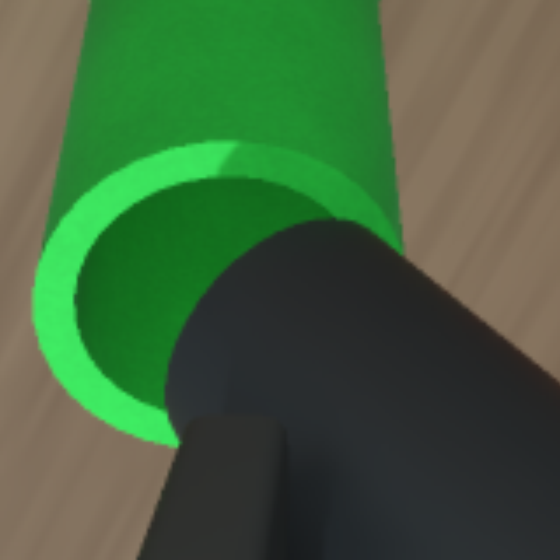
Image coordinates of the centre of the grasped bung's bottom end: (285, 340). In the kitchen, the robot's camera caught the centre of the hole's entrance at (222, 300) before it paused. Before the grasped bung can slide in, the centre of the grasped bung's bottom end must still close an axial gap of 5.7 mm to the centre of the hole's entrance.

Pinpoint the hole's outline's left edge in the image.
(74, 305)
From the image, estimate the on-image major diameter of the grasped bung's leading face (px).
284 px
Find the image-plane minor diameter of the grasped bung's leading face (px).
176 px
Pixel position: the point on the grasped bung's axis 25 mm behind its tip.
(471, 541)
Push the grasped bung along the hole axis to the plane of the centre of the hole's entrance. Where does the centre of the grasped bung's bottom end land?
(285, 293)
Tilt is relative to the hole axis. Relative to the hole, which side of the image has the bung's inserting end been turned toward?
Left
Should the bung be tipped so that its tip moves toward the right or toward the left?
Its tip should move toward the right.
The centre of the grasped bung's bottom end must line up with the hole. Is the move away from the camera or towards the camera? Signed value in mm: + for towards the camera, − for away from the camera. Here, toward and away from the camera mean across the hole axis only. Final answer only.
-0.5
